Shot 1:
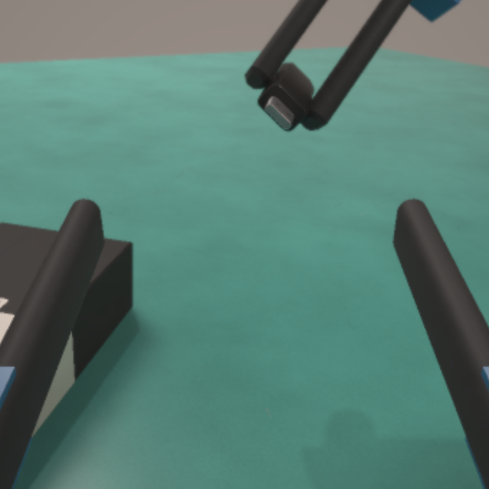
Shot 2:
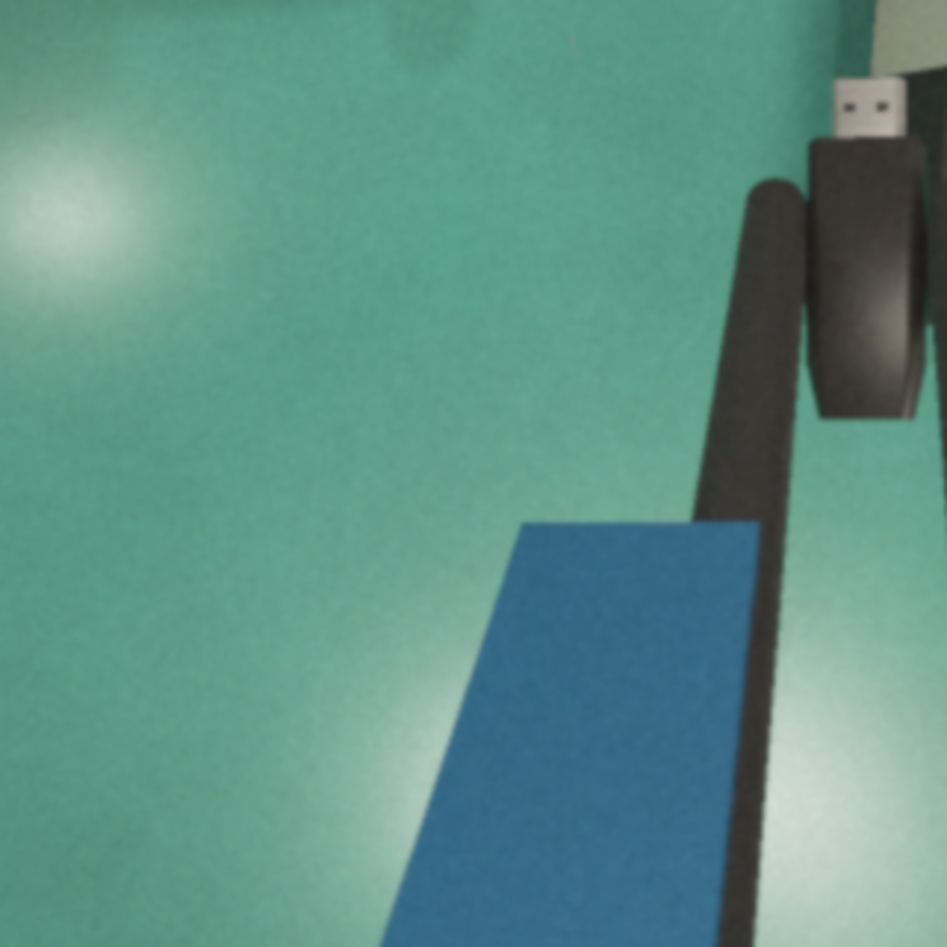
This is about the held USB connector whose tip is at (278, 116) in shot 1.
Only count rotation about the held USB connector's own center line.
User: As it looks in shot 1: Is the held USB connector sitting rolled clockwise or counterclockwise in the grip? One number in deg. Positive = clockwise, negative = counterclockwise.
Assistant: +7.6
